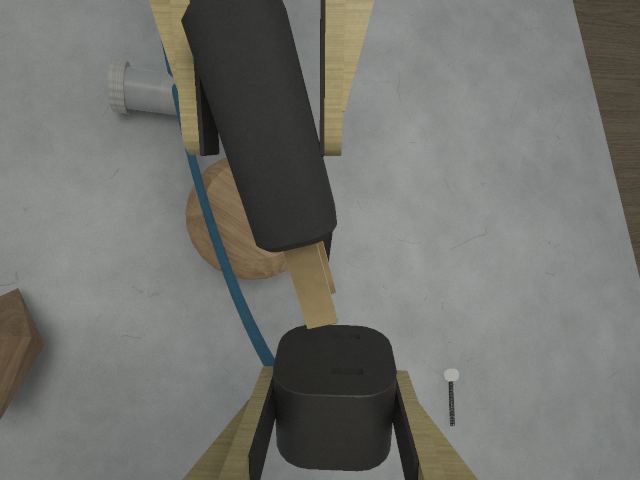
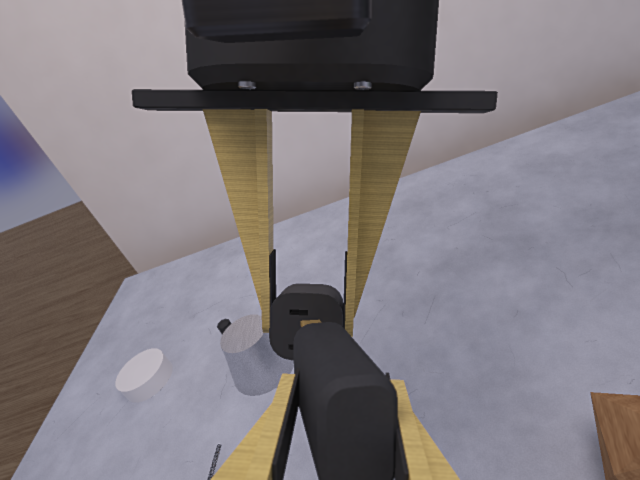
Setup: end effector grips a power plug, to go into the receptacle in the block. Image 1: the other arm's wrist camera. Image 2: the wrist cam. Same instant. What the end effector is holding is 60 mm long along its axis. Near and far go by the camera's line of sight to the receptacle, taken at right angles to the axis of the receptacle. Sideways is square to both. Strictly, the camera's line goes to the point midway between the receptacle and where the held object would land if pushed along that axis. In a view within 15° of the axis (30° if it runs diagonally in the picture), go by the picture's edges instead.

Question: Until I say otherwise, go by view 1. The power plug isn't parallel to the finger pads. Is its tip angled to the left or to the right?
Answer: right
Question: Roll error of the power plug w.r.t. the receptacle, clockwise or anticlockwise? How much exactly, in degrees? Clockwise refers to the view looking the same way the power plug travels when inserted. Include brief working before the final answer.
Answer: Across its tip, its midline runs from (309, 312) to (337, 306)
Matched to the receptacle, that would run from (309, 311) to (337, 306)
So it's rolled about 2° anticlockwise
So: anticlockwise, 2 deg
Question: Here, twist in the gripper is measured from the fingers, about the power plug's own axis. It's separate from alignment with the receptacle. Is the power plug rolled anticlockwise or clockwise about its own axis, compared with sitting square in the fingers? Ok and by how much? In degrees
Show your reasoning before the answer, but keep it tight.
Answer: Across its tip, its midline runs from (309, 312) to (337, 306)
Square in the fingers, that would run from (309, 311) to (337, 306)
So it's rolled about 2° anticlockwise
So: anticlockwise, 2 deg
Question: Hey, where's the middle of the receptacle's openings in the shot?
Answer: (346, 352)
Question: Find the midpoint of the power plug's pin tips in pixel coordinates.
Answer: (323, 309)
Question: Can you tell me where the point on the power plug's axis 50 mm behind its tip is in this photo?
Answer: (253, 66)
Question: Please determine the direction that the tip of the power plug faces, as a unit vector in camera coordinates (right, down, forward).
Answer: [0.25, 0.91, 0.34]
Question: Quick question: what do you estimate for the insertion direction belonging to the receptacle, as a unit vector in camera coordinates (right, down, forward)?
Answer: [0.00, 0.93, 0.36]
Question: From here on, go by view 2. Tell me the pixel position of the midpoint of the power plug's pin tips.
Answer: (310, 341)
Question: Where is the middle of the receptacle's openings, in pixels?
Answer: (298, 329)
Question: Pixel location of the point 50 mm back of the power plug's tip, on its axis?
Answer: (347, 415)
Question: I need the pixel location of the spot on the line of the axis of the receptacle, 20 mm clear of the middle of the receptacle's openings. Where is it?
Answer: (290, 348)
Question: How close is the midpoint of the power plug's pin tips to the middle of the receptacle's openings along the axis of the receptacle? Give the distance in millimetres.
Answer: 10.9 mm
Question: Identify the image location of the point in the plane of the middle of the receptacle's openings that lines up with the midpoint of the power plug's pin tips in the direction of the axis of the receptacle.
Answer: (313, 331)
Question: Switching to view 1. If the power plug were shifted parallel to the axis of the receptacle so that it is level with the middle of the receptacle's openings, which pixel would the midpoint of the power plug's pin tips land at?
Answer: (323, 350)
